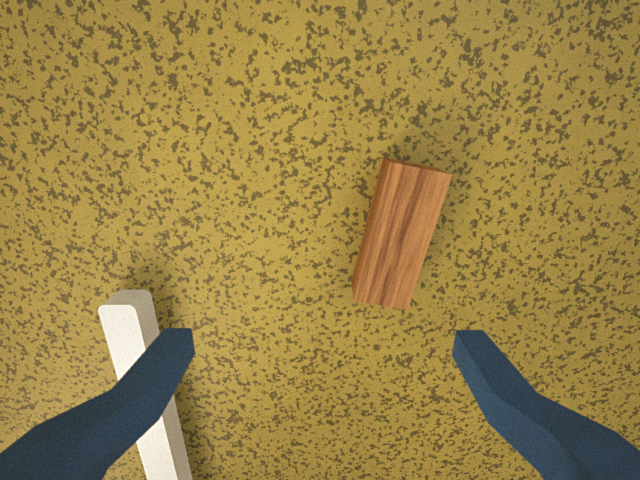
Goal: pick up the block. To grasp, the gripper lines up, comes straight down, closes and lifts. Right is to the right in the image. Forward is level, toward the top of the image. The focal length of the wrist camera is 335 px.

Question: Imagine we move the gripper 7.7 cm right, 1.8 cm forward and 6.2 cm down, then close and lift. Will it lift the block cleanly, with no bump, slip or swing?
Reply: No

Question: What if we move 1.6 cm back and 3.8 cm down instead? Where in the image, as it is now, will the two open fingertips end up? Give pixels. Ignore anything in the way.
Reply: (228, 318) and (418, 319)

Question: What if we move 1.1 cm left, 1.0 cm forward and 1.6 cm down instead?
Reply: (176, 292) and (411, 293)

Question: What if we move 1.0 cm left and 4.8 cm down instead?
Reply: (208, 277) and (394, 278)

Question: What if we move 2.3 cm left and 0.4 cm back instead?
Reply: (126, 351) and (382, 353)
